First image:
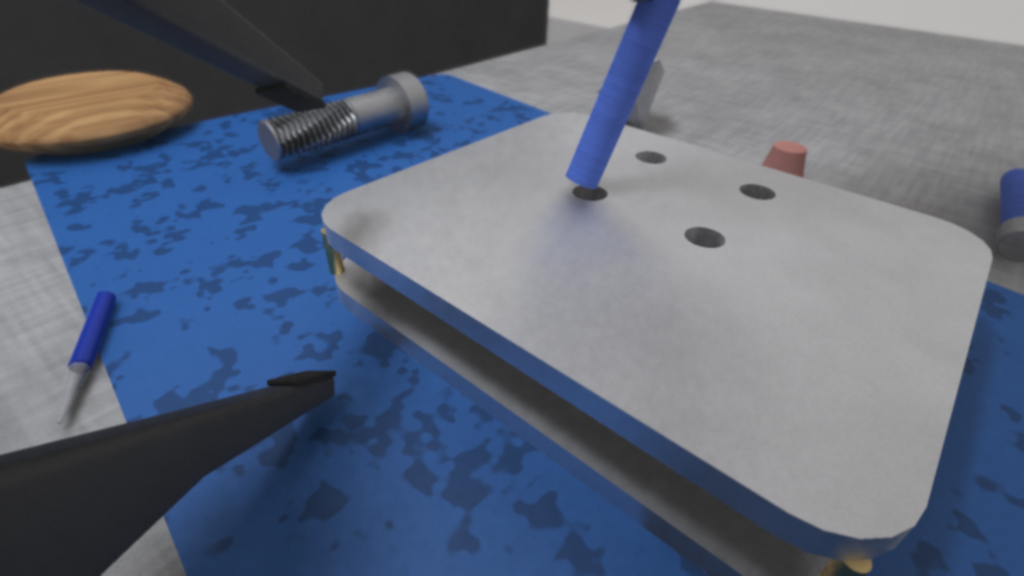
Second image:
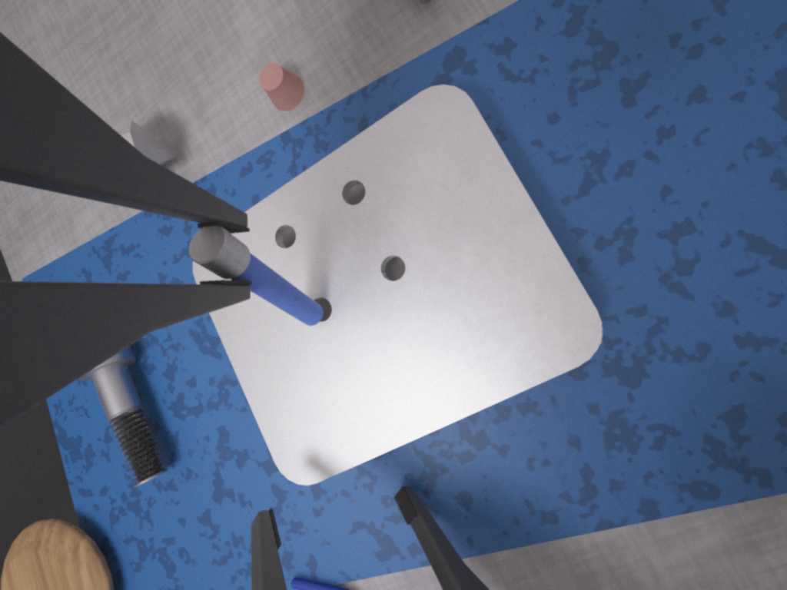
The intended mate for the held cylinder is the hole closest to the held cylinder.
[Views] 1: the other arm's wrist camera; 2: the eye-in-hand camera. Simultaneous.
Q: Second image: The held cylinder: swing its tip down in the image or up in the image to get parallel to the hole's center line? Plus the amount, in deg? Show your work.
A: Tip at (312, 314)
50 mm back along its center line: (254, 275)
If it were straight, that would be at (250, 319)
The difference has a component of 44.1 px up in the image
At about 2.67 px/mm, that's 44.1 / 2.67 = 16.5 mm
Its rear end leans asin(16.5 / 50) = 19° that way, so its tip points down in the image
Answer: 19° up
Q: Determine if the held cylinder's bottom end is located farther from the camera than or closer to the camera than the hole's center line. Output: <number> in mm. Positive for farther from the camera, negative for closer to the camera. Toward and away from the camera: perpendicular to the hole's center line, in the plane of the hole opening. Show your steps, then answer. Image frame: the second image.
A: The second image: tip at (312, 314), hole at (320, 309)
The first image: tip at (581, 181), hole at (589, 192)
Let g be the gap along the axis, d the offset away from the second image's camera, and s the offset downward in the second image
s ≈ 2.1 mm
In the second image it looks 4.2 mm out along the axis: 0.43 g + 0.9 d - 0.01 s = 4.2
In the first image it looks 3.6 mm out along the axis: 0.9 g + 0.36 d - 0.25 s = 3.6
Solving: g = 3.3 mm, d = 3.1 mm
Answer: 3.1
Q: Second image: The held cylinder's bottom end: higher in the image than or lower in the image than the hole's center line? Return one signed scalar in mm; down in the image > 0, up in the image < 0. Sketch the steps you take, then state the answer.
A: Tip at (312, 314), hole at (320, 309)
Gap along the axis ≈ 3.4 mm
Pushed straight in, it lands at (315, 314)
Its miss has a component of 4.1 px down in the image
Scale that way ≈ 2.01 px/mm
Offset = 4.1 / 2.01 = 2.0 mm
Answer: 2.0
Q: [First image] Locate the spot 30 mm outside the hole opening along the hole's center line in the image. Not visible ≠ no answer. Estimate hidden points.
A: (601, 105)
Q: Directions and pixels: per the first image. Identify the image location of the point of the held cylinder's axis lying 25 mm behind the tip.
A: (611, 110)
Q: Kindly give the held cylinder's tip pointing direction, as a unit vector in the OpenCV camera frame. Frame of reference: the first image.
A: [-0.33, 0.82, 0.47]
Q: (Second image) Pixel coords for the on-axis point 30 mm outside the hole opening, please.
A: (289, 311)
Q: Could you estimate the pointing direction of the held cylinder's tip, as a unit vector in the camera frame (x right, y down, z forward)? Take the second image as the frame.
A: [0.27, 0.34, 0.90]
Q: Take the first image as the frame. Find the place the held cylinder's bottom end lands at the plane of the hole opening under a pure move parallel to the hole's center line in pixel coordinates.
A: (580, 189)
